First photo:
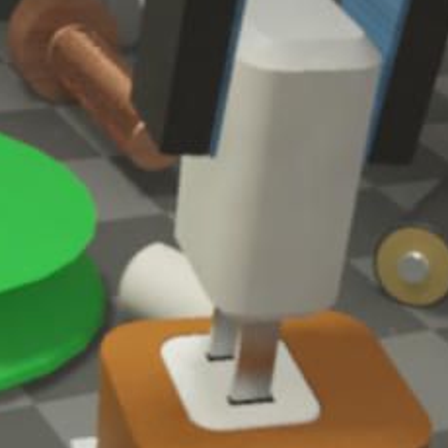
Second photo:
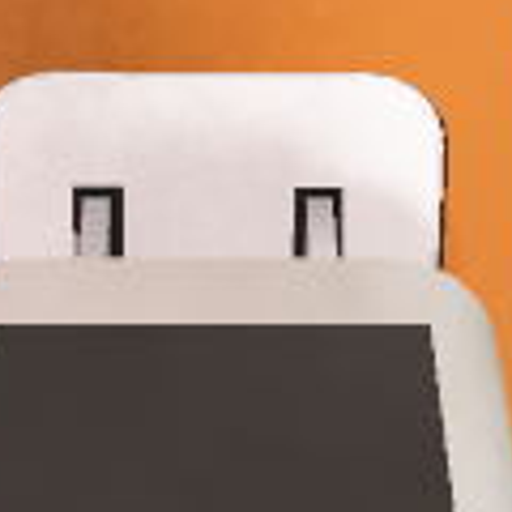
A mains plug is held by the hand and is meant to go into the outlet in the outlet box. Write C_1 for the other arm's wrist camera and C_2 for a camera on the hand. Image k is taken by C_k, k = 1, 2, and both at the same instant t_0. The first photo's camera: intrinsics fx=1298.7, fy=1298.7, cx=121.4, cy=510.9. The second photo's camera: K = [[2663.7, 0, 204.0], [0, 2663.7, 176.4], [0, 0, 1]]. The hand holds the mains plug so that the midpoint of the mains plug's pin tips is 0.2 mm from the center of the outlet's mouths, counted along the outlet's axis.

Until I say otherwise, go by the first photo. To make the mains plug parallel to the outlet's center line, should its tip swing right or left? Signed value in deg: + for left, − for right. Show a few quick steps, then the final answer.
Tip at [238, 376]
50 mm back along its center line: [280, 73]
If it were straight, that would be at [278, 73]
The difference has a component of 1.6 px right
At about 7.28 px/mm, that's 1.6 / 7.28 = 0.2 mm
Its rear end leans asin(0.2 / 50) = 0° that way
Final answer: 0
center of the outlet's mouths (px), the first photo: [239, 377]
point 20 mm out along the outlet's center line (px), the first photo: [254, 268]
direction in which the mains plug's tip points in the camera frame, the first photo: [-0.06, 0.77, 0.64]
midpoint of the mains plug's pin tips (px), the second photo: [208, 243]
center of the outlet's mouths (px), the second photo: [208, 245]
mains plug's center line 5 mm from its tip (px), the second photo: [207, 284]
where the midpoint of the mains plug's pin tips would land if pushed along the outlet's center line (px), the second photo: [208, 242]
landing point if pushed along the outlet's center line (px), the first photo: [237, 377]
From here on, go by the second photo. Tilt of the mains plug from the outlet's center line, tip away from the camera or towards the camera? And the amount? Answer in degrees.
0 deg
